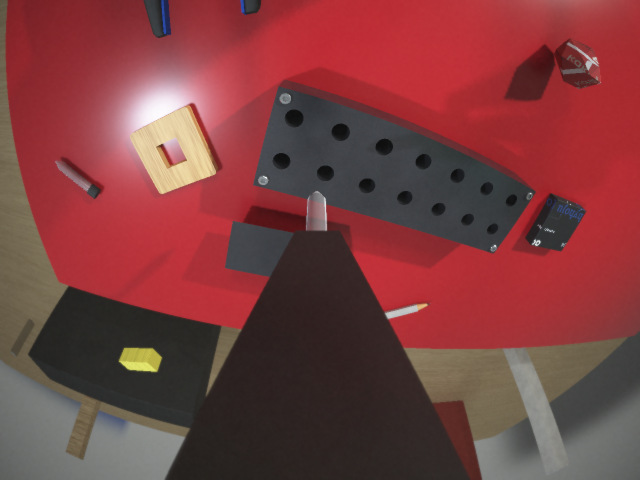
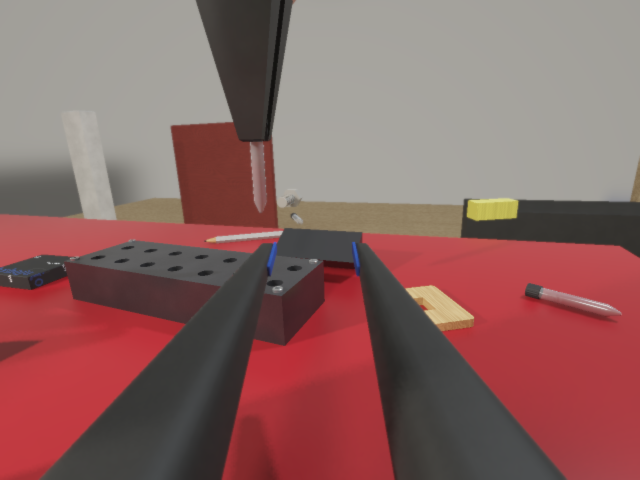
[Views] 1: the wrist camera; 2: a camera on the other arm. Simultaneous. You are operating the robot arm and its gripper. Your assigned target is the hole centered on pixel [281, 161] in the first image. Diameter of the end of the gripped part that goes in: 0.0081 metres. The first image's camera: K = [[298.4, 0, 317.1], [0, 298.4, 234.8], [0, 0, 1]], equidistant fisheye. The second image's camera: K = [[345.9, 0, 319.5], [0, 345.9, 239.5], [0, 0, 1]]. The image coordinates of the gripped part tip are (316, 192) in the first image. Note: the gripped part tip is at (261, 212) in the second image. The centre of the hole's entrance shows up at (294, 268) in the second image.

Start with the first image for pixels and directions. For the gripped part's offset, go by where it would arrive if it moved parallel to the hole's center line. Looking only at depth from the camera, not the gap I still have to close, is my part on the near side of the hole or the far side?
It's on the near side.
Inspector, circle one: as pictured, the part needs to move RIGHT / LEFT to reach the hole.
Left
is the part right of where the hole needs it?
yes
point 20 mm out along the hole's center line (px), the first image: (277, 175)
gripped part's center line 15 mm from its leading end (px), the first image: (316, 210)
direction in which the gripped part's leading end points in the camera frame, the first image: [0.00, -0.61, 0.79]
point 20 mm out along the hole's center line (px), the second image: (293, 240)
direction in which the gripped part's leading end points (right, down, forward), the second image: [0.02, 0.96, 0.27]
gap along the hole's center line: 39.8 mm
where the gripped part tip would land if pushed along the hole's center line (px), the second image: (265, 268)
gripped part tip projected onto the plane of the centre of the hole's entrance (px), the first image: (316, 160)
